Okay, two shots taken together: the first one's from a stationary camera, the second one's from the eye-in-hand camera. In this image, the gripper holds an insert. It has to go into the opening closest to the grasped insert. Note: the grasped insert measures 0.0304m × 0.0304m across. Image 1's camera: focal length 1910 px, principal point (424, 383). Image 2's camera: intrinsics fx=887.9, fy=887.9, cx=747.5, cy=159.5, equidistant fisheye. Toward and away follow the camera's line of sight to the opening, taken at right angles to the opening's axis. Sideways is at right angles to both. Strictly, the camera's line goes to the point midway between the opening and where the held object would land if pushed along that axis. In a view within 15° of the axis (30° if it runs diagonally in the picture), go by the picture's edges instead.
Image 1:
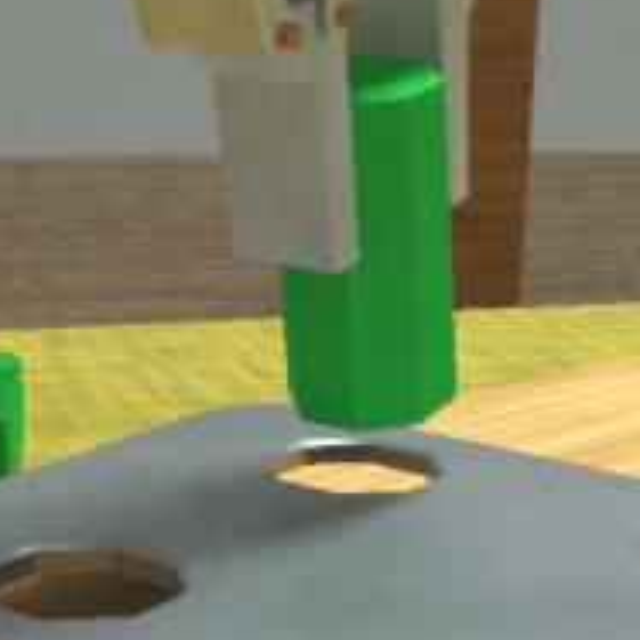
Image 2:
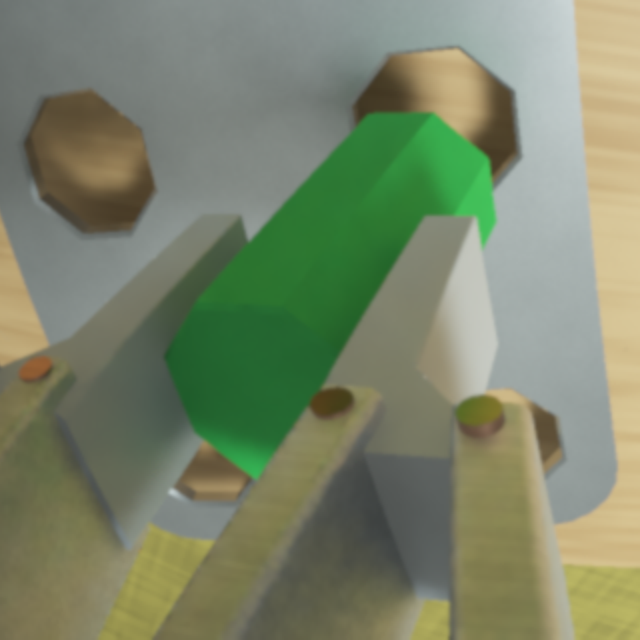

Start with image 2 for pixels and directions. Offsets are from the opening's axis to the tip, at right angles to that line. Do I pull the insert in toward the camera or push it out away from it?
Pull it in toward the camera, 5.5 mm.
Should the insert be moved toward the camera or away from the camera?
toward the camera
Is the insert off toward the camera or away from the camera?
away from the camera
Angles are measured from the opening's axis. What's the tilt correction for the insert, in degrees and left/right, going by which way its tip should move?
10° left
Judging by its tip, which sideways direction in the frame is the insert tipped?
Right
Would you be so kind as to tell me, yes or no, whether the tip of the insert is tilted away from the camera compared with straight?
No
